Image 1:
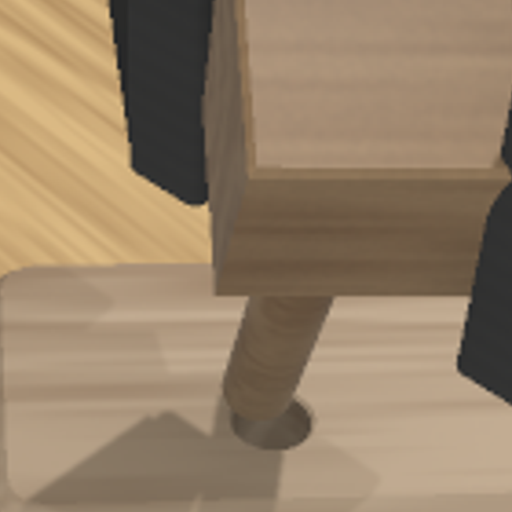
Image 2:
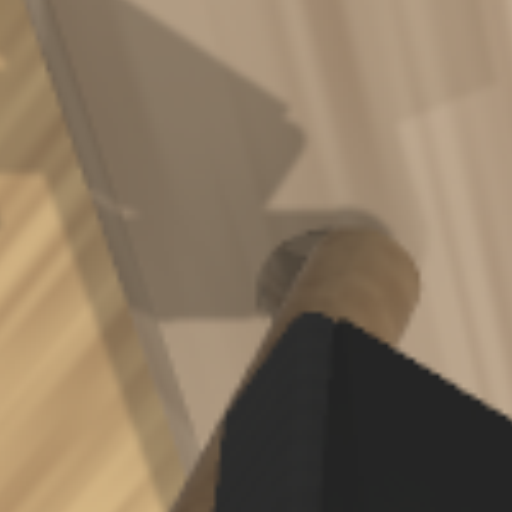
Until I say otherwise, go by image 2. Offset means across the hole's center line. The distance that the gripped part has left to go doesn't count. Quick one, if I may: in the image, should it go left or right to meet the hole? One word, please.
left
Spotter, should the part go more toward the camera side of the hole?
No
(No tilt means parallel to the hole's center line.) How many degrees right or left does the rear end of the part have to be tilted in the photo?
20° right.
